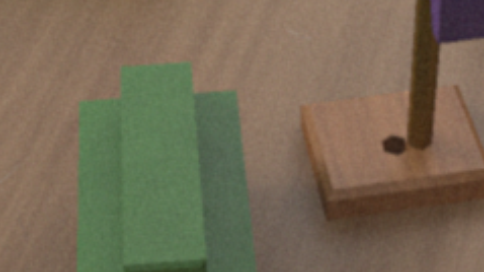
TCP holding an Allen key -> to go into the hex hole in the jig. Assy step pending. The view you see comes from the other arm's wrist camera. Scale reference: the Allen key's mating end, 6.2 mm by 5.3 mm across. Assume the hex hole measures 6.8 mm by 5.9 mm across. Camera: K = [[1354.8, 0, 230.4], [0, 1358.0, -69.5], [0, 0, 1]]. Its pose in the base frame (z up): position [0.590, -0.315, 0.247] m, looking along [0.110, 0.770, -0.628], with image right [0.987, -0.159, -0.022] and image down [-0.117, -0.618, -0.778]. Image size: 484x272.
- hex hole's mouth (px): [394, 145]
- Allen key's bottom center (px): [419, 142]
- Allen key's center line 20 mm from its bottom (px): [423, 79]
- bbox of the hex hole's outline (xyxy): [381, 134, 408, 155]
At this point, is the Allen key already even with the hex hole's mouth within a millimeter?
yes
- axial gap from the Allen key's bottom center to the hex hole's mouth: 0 mm
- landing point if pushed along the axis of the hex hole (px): [419, 142]
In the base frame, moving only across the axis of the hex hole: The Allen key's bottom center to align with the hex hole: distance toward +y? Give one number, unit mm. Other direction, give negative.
0
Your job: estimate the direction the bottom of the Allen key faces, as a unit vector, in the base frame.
[0.00, -0.04, -1.00]
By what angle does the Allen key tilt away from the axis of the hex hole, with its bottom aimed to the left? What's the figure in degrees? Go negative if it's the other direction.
-1
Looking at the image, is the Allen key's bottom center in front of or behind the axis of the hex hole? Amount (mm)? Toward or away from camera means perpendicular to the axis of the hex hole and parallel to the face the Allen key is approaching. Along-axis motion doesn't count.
2 mm behind
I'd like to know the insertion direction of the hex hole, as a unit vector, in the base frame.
[0.00, 0.00, -1.00]
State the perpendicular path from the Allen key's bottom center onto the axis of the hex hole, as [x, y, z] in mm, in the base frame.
[-5.7, 0.3, 0.0]
